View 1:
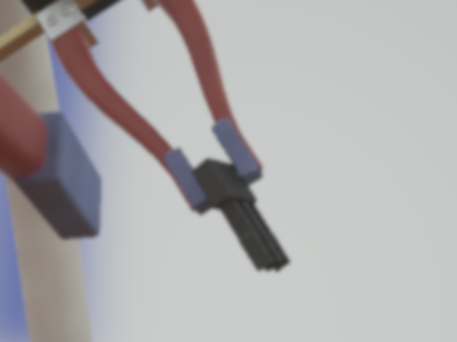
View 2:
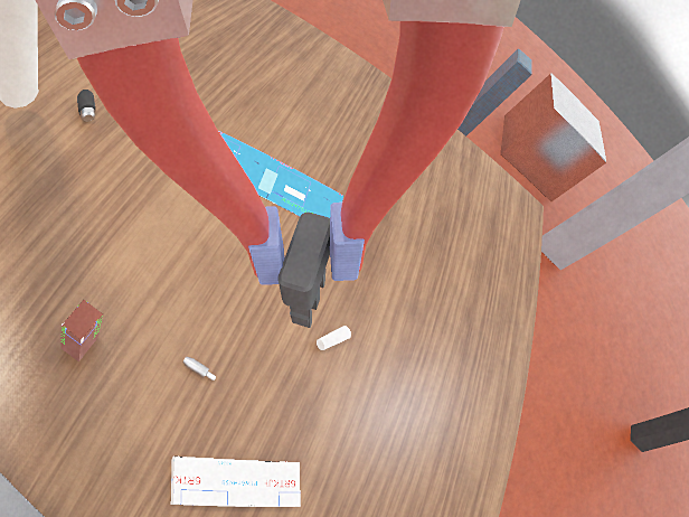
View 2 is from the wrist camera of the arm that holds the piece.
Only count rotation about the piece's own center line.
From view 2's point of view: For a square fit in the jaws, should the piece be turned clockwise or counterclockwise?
counterclockwise

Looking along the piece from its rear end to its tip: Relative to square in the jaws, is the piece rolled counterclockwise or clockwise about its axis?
clockwise
